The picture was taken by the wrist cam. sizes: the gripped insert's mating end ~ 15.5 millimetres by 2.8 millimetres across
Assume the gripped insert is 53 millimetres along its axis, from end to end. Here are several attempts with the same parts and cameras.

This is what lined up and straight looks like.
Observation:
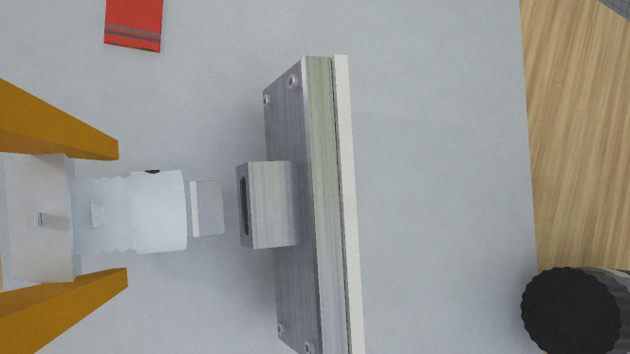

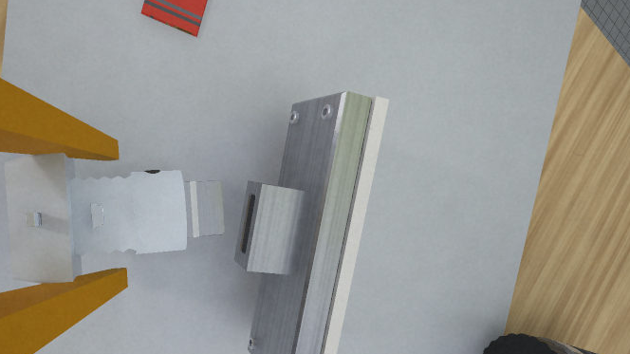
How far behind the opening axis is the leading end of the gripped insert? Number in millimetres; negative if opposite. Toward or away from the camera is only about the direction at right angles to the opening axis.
2.8
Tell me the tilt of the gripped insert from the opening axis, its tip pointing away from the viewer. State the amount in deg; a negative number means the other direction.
-2
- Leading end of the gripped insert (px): (221, 207)

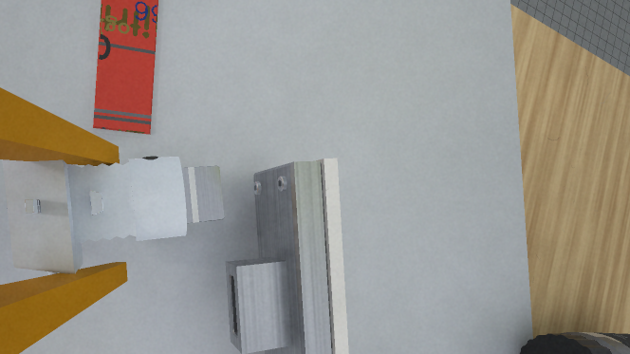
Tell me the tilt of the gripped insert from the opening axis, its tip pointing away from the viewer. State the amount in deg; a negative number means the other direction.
0
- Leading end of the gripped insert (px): (220, 192)

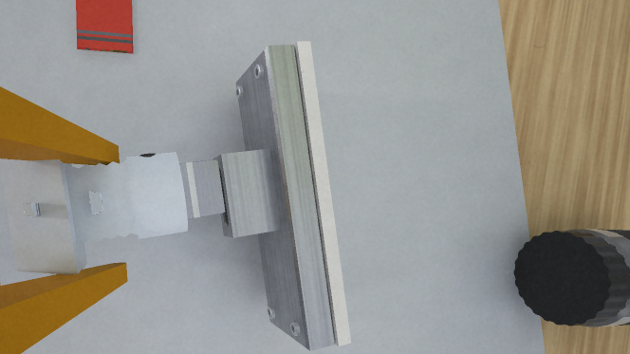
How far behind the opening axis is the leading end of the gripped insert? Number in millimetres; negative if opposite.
-6.2
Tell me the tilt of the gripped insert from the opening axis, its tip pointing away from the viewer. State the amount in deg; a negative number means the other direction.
0
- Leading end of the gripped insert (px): (220, 186)
